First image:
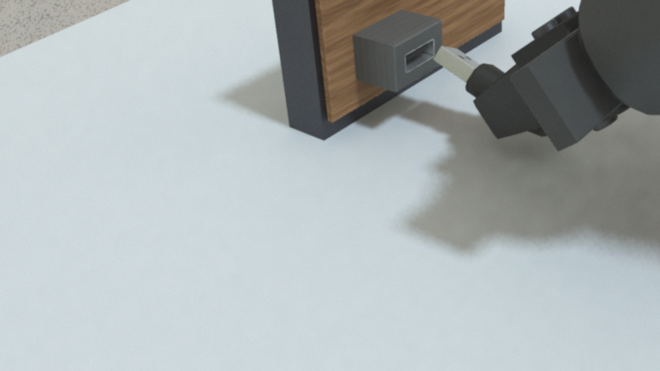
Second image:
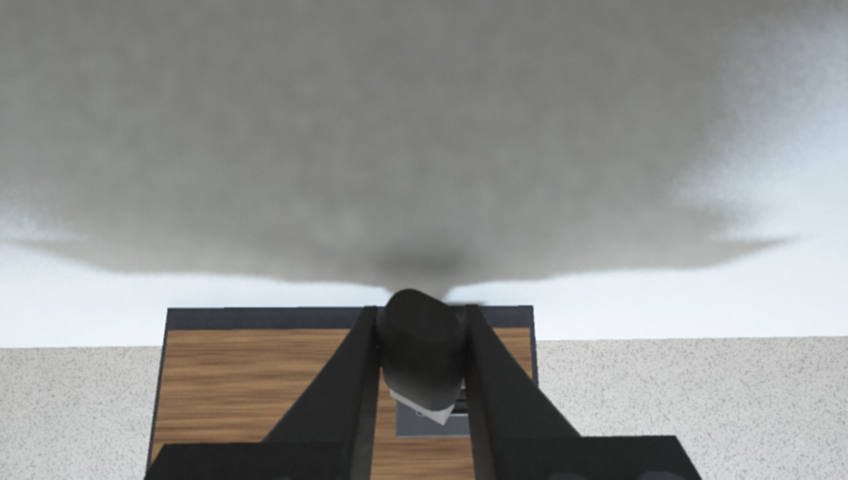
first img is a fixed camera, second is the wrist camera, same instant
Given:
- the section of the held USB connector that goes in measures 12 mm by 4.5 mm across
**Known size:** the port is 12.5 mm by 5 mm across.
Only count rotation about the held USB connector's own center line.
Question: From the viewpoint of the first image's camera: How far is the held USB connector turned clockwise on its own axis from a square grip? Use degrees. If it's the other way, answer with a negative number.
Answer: 29.4
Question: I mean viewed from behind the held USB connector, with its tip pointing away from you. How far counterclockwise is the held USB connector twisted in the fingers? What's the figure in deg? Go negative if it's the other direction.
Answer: -29.4
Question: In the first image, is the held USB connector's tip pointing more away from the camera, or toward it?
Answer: Away
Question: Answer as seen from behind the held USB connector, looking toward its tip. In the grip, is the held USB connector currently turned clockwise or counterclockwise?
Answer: Clockwise
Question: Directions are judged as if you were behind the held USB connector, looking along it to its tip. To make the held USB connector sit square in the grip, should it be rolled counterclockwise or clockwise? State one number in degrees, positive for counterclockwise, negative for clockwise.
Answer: 29.4
